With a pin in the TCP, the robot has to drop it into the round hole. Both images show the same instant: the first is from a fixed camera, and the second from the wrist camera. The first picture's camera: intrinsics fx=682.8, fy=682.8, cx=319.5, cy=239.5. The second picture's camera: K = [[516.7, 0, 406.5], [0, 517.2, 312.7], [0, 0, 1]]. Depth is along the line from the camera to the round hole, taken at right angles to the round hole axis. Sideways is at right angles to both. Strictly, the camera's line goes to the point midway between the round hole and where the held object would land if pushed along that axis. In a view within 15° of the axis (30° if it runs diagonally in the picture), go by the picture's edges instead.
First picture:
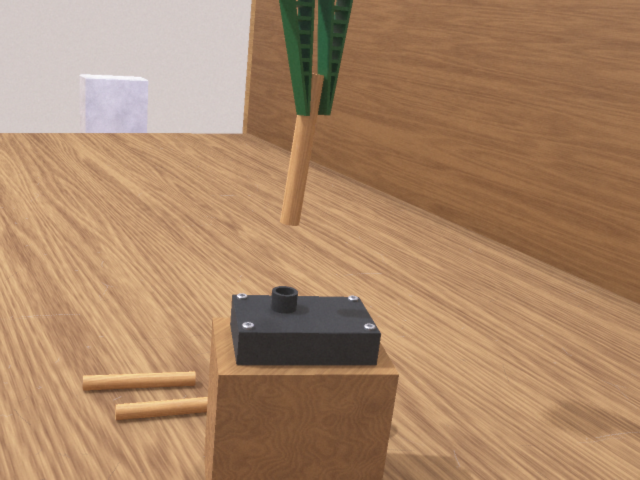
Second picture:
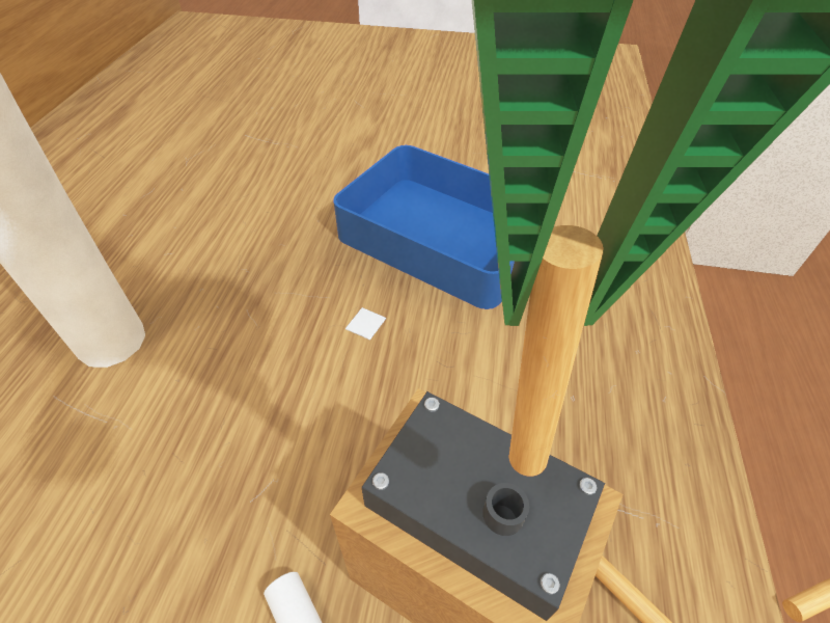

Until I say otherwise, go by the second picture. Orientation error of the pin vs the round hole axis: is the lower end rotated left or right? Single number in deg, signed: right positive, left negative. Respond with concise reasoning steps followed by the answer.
Lower end at (528, 458)
50 mm back along its center line: (547, 360)
If it were straight, that would be at (567, 358)
The difference has a component of 18.7 px left
At about 4.7 px/mm, that's 18.7 / 4.7 = 4.0 mm
Its upper end leans asin(4.0 / 50) = 5° that way, so its lower end points right
=> 5
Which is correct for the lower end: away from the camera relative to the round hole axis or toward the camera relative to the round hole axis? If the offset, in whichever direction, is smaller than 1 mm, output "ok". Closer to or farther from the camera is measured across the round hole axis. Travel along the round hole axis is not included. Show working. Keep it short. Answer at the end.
The second picture: lower end at (528, 458), round hole at (507, 503)
The first picture: lower end at (289, 223), round hole at (285, 291)
Let g be the gap along the axis, d the offset away from the second picture's camera, and s the offset to the right in the second picture
s ≈ 0.6 mm
In the second picture it looks 14.3 mm out along the axis: 0.39 g + 0.92 d = 14.3
In the first picture it looks 38.7 mm out along the axis: 0.92 g - 0.37 d - 0.09 s = 38.7
Solving: g = 41.3 mm, d = -2.0 mm
=> Toward
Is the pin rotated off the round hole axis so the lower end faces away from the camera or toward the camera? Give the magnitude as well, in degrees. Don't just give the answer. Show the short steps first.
Lower end at (528, 458)
50 mm back along its center line: (547, 360)
If it were straight, that would be at (567, 358)
The difference has a component of 8.4 px toward the camera
At about 3.51 px/mm, that's 8.4 / 3.51 = 2.4 mm
Its upper end leans asin(2.4 / 50) = 3° that way, so its lower end points away from the camera
=> Away, 3 degrees
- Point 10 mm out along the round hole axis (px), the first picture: (286, 275)
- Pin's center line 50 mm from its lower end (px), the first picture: (303, 136)
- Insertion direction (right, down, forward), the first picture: [-0.10, 0.94, 0.31]
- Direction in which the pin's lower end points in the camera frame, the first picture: [-0.17, 0.96, 0.24]
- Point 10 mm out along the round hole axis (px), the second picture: (512, 492)
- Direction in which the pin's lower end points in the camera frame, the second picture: [0.09, 0.65, 0.76]
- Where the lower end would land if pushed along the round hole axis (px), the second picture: (507, 509)
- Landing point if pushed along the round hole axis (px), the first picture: (283, 289)
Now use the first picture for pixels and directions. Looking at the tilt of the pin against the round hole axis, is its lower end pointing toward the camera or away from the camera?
Toward
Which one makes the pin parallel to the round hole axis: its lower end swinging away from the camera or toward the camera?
Away
